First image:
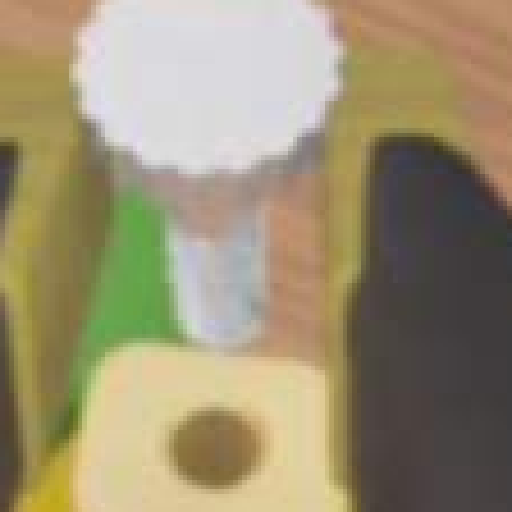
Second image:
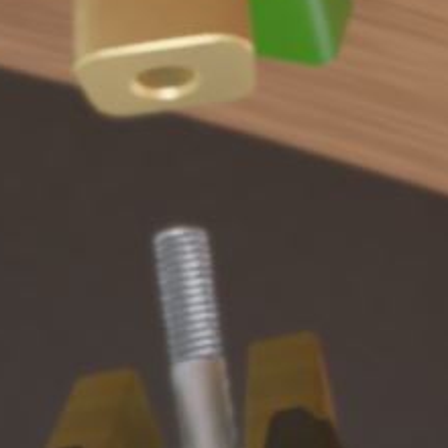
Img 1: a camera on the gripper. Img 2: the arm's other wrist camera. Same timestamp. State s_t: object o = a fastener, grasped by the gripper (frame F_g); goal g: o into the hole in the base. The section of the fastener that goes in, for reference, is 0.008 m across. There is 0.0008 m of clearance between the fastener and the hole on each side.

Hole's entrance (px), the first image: (215, 442)
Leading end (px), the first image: (219, 313)
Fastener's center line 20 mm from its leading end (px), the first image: (213, 195)
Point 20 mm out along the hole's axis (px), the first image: (219, 349)
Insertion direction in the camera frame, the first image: [-0.06, 0.66, 0.75]
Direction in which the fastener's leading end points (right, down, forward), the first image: [-0.02, 0.63, 0.78]
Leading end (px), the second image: (180, 235)
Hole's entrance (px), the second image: (165, 82)
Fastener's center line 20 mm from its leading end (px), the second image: (198, 368)
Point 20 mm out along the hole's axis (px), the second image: (175, 203)
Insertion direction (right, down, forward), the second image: [-0.12, -0.98, 0.19]
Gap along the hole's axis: 24.8 mm
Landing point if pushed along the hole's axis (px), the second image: (167, 85)
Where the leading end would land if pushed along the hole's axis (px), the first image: (215, 433)
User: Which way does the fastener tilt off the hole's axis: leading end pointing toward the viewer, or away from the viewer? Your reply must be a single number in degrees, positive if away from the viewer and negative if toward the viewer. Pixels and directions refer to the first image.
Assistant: 3
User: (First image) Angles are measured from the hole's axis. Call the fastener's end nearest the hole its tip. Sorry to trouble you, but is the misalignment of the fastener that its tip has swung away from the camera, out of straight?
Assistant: Yes
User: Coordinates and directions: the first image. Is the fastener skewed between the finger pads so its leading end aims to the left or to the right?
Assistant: Left
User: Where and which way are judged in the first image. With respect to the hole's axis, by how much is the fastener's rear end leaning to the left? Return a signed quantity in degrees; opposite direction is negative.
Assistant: 3
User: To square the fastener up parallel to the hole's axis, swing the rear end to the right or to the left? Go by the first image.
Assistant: Right
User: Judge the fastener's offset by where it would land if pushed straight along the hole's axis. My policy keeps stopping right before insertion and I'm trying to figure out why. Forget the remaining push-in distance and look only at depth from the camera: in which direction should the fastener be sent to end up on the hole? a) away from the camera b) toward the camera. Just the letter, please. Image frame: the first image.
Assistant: b
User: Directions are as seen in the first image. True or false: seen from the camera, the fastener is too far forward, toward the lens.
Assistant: False
